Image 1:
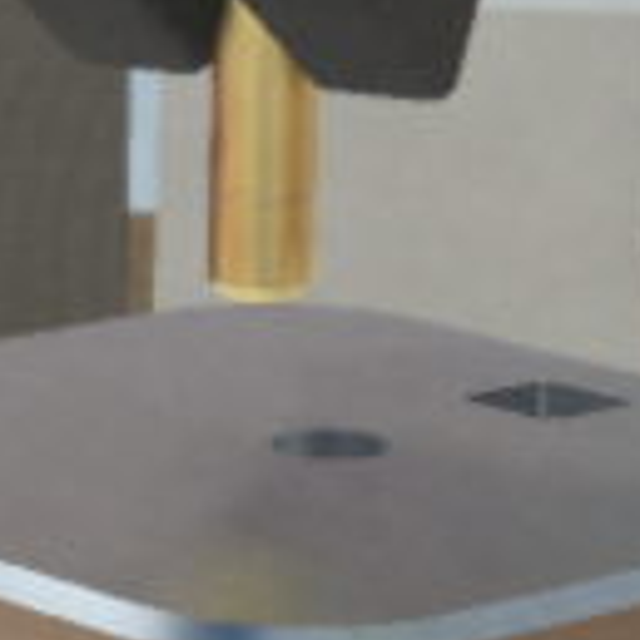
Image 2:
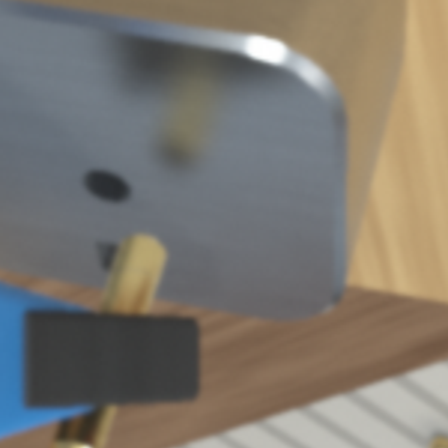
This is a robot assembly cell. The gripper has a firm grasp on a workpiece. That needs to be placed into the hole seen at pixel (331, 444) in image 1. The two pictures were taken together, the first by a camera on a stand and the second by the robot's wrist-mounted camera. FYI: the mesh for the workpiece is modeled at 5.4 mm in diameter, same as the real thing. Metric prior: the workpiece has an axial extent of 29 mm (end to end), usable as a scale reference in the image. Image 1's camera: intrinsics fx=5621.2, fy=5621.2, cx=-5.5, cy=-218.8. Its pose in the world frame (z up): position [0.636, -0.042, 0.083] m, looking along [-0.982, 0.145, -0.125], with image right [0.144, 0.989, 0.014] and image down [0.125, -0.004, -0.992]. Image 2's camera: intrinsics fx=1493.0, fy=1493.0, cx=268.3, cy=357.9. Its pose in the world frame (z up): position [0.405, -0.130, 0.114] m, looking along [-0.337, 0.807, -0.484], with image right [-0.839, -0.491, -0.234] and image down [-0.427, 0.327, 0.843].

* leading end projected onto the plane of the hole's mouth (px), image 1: (257, 417)
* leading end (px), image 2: (145, 243)
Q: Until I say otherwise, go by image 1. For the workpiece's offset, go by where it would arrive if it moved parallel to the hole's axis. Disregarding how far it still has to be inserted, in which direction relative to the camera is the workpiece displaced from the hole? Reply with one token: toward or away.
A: away
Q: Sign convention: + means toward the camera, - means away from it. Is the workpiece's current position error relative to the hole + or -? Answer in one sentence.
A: The error is -.
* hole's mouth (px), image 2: (107, 186)
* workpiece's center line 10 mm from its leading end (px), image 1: (264, 99)
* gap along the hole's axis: 6 mm
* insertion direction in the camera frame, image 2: [0.23, -0.84, 0.48]
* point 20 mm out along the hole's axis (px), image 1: (339, 45)
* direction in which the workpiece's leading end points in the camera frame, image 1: [-0.01, 0.99, 0.12]
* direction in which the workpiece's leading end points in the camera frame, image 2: [0.23, -0.84, 0.48]
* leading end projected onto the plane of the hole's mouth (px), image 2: (160, 201)
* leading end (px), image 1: (260, 295)
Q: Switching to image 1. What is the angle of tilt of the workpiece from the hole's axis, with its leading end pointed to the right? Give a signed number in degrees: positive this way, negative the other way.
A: 0
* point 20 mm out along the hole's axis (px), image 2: (55, 327)
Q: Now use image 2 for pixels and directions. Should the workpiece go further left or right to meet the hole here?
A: left
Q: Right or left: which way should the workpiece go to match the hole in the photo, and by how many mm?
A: Left, 6 mm
